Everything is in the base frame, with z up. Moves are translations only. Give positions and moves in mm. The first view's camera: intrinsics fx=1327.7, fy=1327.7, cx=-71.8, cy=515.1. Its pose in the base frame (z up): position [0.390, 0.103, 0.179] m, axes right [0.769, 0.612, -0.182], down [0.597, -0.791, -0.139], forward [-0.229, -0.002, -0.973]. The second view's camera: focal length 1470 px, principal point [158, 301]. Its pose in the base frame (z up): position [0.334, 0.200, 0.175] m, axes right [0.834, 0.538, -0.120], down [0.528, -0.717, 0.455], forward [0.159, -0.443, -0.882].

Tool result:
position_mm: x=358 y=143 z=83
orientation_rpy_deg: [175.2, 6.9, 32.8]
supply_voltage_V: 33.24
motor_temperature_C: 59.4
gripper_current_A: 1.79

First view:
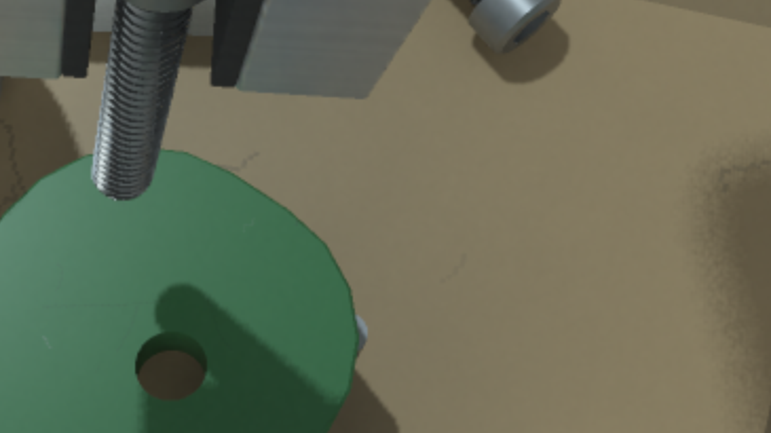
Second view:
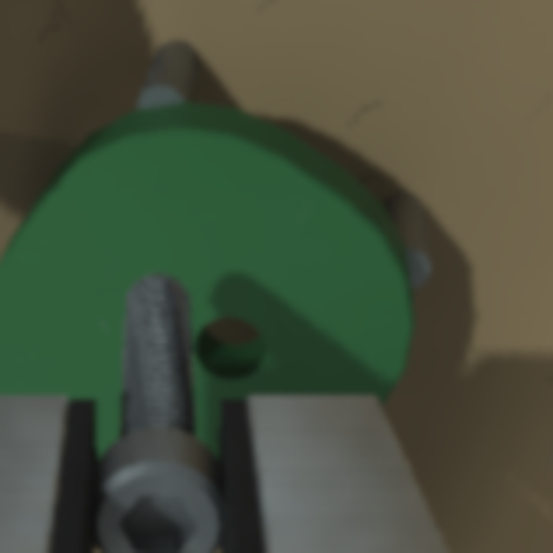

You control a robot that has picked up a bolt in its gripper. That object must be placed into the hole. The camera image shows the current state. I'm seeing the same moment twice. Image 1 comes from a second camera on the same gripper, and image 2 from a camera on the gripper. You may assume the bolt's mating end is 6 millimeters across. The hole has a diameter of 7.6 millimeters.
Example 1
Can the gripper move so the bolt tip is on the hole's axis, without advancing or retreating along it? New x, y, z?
x=370 y=134 z=83

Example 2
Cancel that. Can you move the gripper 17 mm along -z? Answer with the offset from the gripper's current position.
x=0 y=0 z=-17

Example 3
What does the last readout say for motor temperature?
59.4 C
